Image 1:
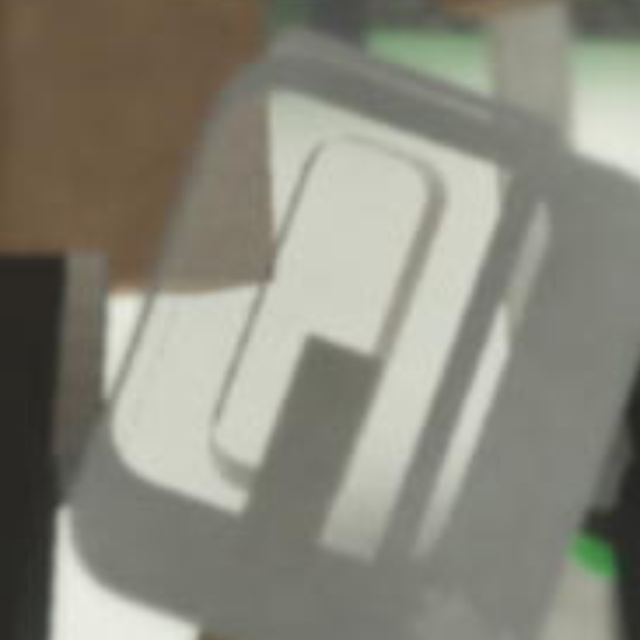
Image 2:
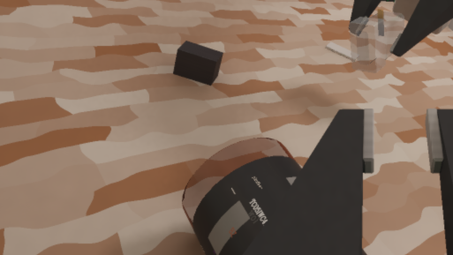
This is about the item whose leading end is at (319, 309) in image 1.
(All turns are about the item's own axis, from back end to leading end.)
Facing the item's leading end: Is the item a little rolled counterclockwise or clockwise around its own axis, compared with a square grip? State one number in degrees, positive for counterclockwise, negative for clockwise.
20
